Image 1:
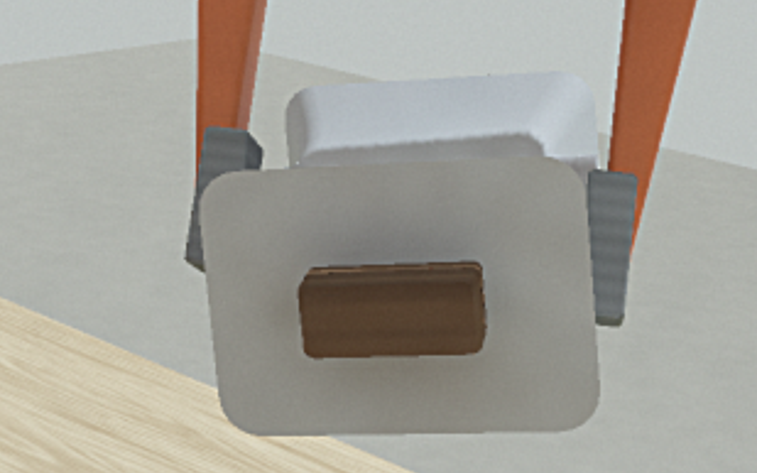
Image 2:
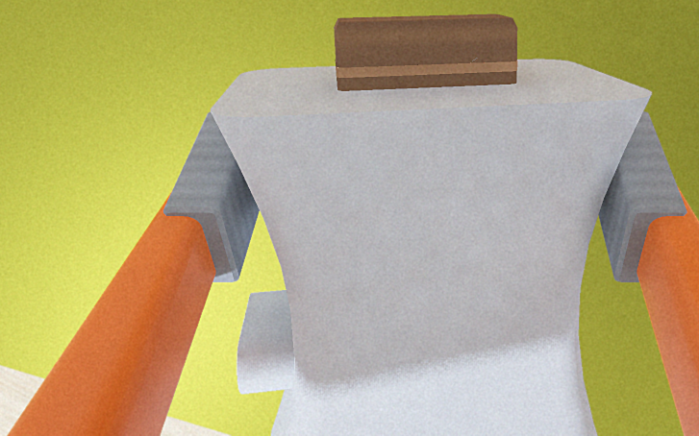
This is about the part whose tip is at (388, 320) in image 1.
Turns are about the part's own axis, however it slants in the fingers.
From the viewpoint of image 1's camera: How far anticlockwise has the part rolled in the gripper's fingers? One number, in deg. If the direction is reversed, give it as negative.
9
